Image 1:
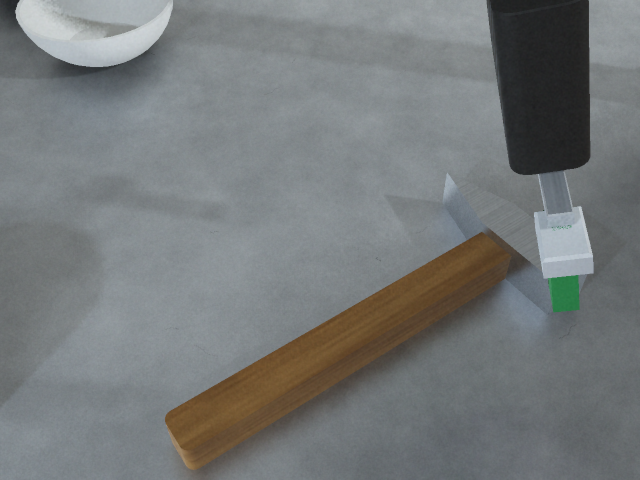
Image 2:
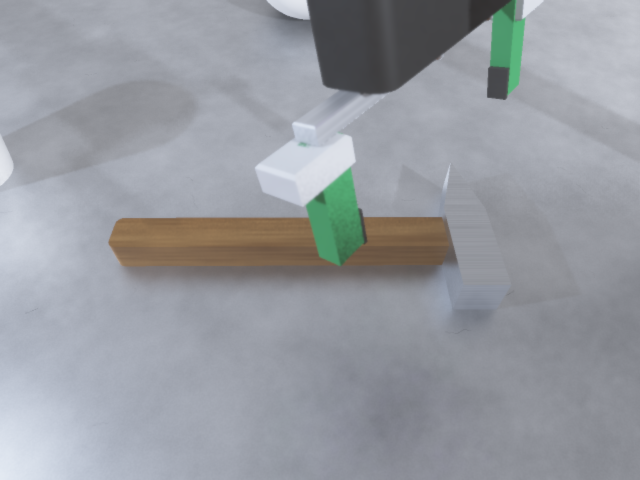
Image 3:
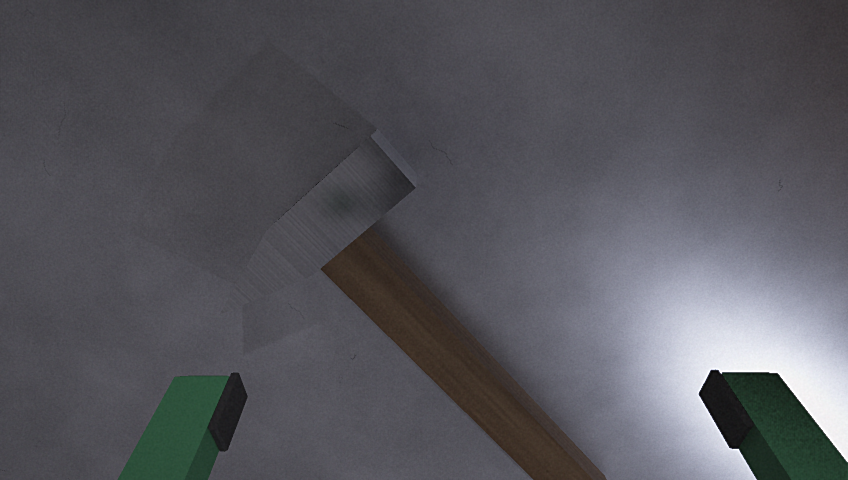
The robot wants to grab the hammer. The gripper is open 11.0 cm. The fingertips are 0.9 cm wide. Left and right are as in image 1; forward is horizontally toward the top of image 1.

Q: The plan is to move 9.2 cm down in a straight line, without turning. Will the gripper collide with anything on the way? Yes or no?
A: Yes
